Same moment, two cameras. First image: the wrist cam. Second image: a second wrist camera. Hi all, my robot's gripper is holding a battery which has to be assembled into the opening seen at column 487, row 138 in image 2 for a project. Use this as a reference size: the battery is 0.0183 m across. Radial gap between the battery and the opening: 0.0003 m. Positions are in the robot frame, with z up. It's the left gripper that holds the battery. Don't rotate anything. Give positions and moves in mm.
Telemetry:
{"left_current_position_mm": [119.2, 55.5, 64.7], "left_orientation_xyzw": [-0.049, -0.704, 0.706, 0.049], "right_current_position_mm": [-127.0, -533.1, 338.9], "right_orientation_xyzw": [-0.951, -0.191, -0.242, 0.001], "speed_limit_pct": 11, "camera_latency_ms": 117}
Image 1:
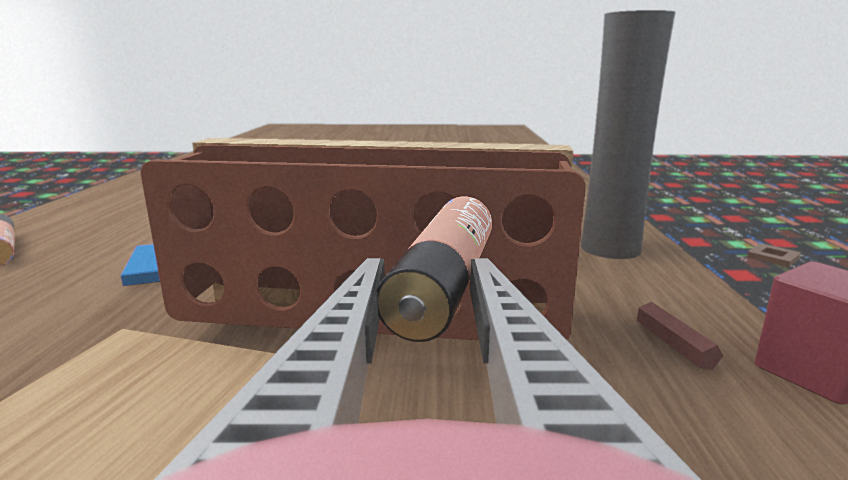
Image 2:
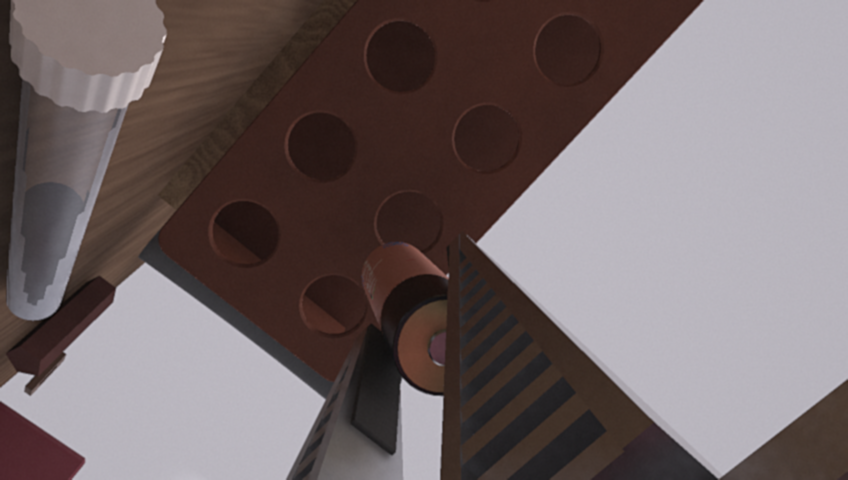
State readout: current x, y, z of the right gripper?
[-127.0, -533.1, 338.9]

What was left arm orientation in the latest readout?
[-0.049, -0.704, 0.706, 0.049]

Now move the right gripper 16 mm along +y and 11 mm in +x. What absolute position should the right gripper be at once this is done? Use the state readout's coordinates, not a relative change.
[-116.0, -517.1, 338.9]
